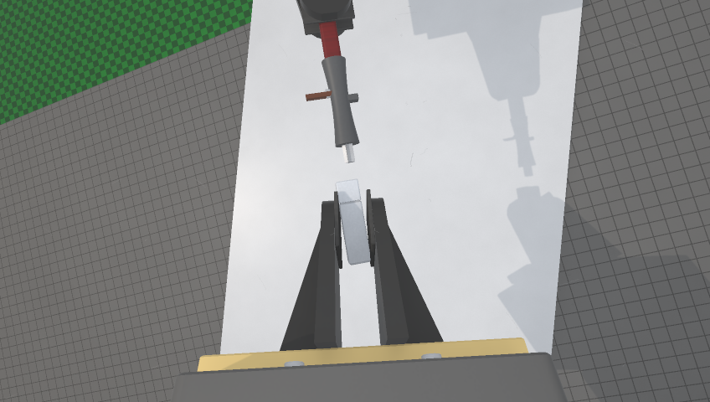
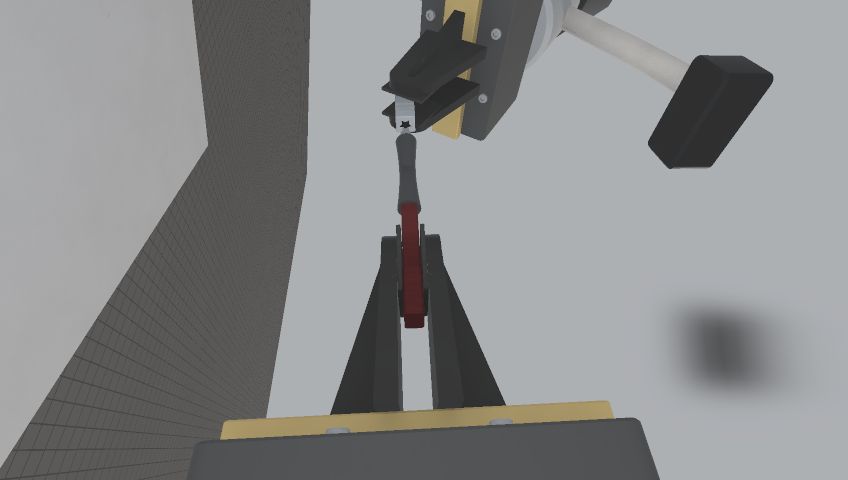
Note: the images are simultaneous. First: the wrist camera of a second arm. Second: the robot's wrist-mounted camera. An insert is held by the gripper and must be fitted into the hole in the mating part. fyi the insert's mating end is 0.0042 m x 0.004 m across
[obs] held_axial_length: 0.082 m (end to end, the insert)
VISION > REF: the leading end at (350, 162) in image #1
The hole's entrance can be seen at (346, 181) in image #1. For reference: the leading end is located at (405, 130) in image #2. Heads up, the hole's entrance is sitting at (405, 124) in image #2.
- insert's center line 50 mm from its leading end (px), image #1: (329, 38)
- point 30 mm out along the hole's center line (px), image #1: (333, 105)
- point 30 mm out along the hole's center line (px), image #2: (407, 177)
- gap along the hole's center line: 7 mm
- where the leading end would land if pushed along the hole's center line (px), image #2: (405, 119)
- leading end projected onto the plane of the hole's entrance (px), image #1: (353, 179)
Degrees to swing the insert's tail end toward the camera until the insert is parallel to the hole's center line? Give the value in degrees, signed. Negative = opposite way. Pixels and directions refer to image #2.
0
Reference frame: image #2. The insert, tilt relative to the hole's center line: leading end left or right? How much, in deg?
0°
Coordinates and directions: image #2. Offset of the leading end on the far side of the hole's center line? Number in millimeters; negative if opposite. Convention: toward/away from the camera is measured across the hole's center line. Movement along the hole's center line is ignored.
-3
